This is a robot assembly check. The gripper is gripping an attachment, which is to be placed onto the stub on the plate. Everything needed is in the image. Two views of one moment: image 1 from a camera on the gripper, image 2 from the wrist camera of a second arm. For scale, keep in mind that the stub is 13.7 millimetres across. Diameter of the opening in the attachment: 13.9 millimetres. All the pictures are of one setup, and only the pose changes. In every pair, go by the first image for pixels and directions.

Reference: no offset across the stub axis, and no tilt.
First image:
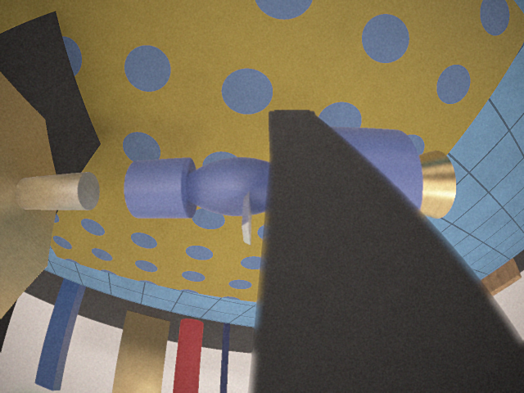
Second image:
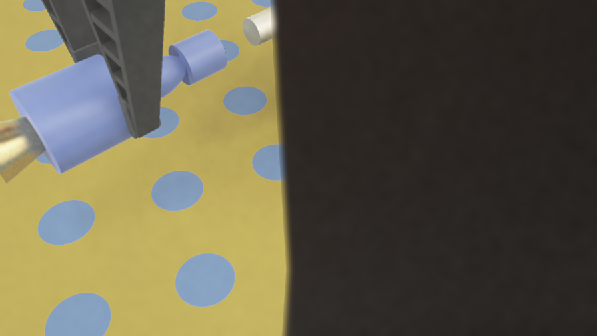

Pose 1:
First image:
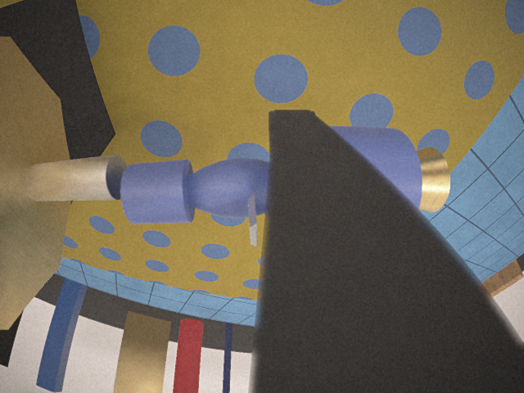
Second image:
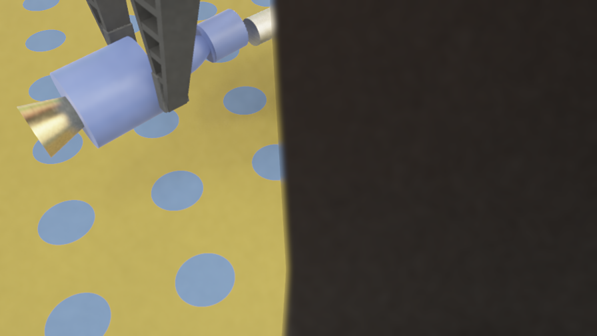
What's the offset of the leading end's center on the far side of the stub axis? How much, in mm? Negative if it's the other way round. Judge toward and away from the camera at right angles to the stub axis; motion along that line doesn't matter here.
3.8
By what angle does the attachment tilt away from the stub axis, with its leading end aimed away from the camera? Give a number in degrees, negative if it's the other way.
-5
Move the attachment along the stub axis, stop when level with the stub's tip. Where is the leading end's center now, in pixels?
[124, 194]
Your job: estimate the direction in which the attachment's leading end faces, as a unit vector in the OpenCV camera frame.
[-1.00, 0.05, -0.07]
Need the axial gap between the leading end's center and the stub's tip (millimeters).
3.3

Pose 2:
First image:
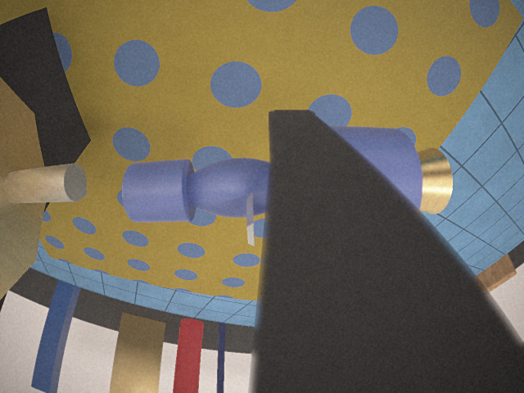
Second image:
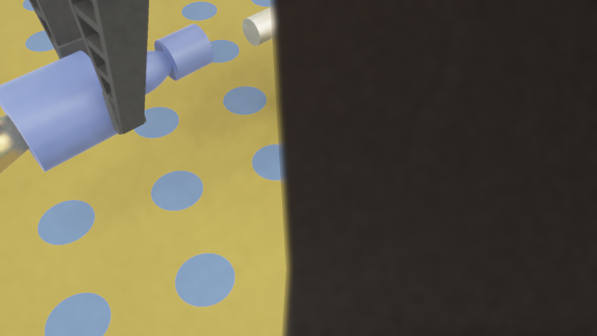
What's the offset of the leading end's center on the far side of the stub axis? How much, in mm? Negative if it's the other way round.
-0.4
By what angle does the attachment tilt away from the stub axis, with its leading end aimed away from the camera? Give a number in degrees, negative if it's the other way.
-2
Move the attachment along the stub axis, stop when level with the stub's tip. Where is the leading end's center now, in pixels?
[75, 195]
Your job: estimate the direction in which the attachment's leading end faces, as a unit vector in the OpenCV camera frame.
[-1.00, 0.04, -0.03]
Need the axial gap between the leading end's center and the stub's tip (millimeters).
25.6

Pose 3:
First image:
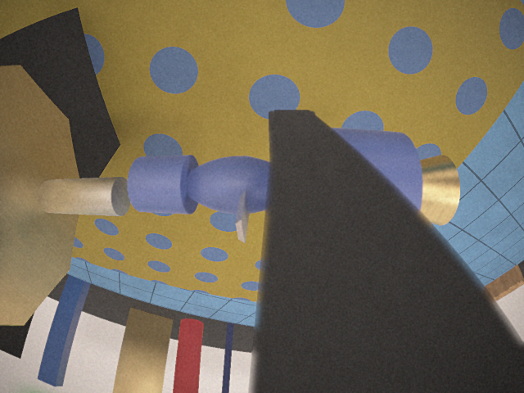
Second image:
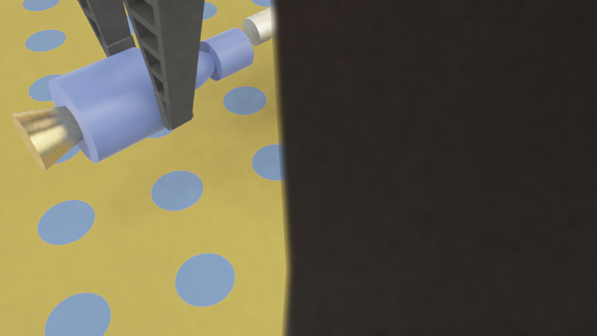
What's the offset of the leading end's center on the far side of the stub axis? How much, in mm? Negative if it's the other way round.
0.7
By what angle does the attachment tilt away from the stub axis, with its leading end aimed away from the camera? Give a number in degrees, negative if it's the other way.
3
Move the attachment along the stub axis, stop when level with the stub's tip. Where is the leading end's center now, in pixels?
[122, 184]
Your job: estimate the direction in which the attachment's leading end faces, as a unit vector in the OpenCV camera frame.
[-1.00, -0.02, 0.09]
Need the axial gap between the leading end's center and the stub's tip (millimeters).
7.9

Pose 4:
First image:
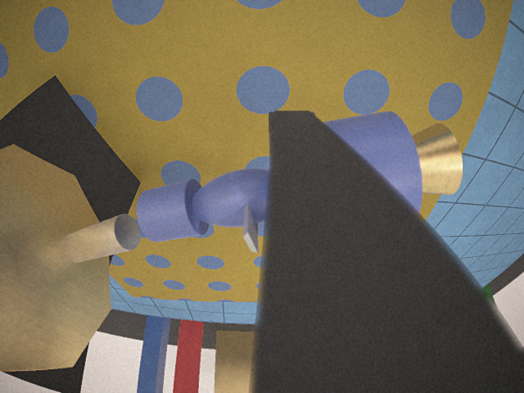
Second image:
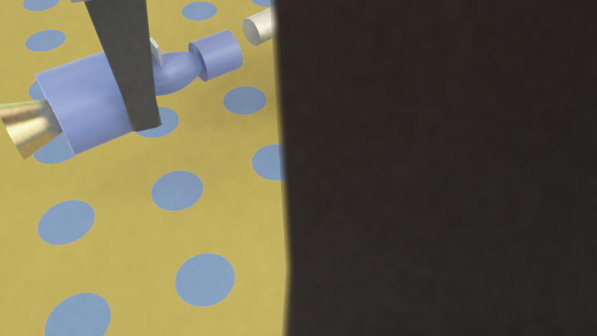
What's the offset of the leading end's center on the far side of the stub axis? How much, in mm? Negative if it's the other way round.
3.5
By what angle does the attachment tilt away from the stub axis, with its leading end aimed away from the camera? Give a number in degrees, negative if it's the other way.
-5
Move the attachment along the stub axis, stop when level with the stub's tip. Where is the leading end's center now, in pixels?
[131, 222]
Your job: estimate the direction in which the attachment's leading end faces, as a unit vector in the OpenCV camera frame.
[-0.97, 0.19, 0.17]
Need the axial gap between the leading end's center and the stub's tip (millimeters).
11.0
